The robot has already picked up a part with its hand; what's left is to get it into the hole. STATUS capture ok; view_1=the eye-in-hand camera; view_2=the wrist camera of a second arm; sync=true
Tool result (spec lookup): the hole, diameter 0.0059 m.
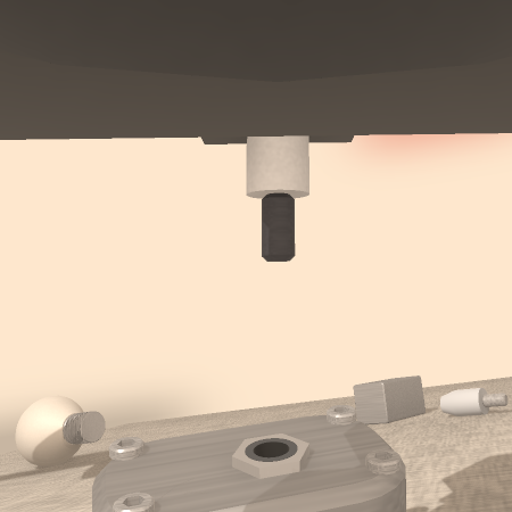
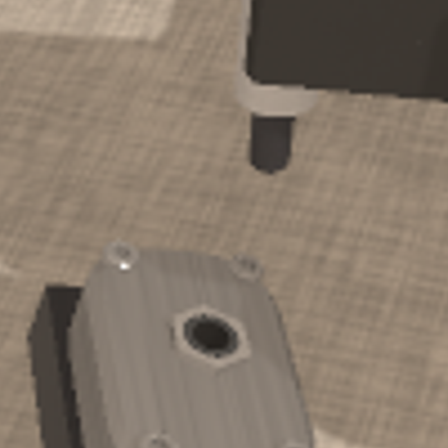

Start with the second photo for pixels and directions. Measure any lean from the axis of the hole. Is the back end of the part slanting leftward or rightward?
It slants leftward.
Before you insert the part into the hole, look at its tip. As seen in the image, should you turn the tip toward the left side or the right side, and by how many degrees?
The left side, 13.5 degrees
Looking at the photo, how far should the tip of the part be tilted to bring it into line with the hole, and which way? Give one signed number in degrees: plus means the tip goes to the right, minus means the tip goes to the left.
-13.5°
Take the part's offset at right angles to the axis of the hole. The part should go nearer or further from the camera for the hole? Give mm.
Nearer, 1 mm.
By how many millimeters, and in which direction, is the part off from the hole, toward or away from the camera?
1 mm away from the camera
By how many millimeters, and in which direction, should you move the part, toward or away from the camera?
1 mm toward the camera
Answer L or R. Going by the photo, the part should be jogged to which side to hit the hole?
R
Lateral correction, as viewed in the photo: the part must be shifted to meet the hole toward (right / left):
Right
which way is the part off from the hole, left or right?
left
